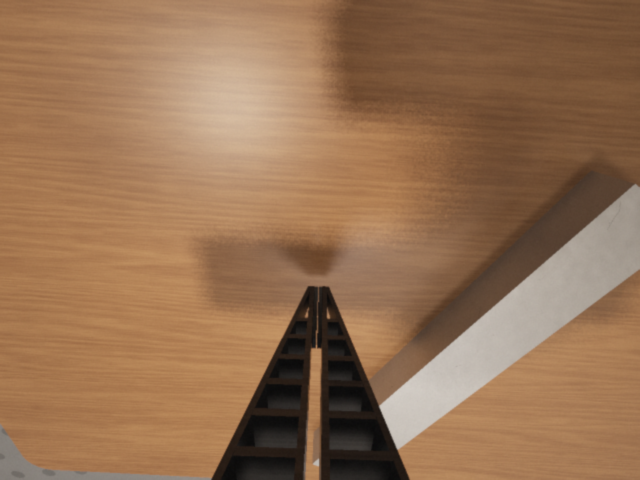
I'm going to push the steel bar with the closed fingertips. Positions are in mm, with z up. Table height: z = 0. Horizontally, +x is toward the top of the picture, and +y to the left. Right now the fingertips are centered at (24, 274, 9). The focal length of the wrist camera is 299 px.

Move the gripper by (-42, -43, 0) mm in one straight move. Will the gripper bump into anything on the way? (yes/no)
yes
